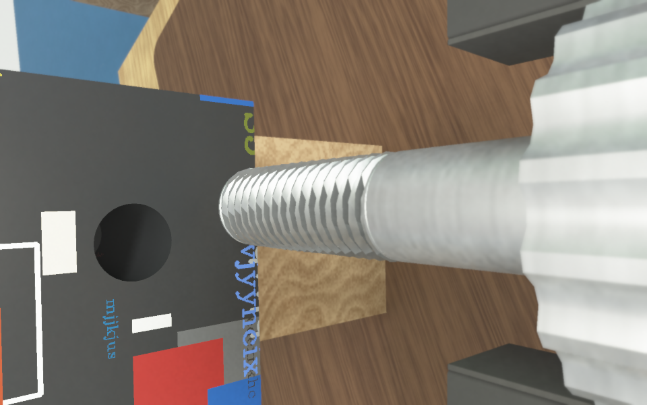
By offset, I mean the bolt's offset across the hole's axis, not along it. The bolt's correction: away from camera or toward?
Toward the camera.
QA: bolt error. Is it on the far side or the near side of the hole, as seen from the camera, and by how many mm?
Far side, 17.3 mm
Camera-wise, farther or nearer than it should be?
Farther
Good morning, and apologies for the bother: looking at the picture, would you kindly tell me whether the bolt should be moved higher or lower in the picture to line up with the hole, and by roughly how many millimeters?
Lower, by 8.1 mm
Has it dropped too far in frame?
No
